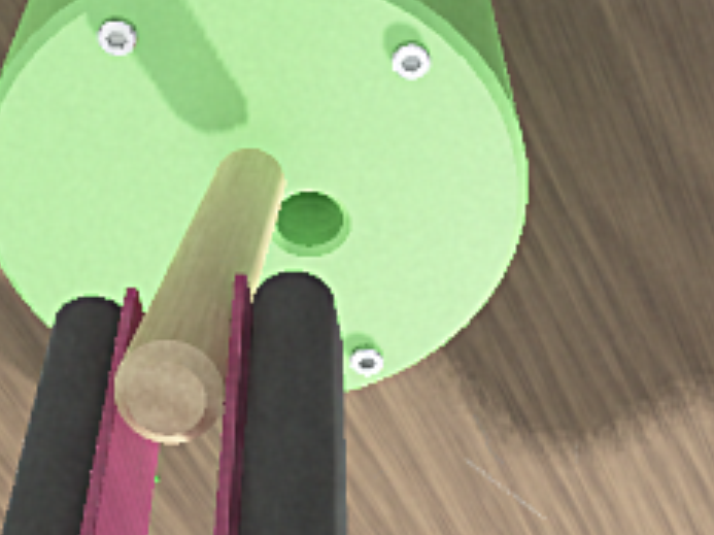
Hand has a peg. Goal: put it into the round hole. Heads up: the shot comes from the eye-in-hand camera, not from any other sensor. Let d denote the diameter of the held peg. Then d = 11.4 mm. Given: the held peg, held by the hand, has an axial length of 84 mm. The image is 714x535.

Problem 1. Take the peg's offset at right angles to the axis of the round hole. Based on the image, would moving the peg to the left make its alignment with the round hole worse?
Yes
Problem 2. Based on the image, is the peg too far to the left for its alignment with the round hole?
Yes
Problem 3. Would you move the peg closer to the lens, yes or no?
No
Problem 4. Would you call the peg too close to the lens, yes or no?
Yes
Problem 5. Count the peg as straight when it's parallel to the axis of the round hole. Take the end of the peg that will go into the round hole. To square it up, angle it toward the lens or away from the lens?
Toward the lens
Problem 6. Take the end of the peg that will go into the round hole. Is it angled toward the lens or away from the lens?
Away from the lens
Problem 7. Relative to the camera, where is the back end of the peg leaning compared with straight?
Toward the camera
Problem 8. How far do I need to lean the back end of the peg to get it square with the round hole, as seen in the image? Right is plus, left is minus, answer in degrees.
4.0°
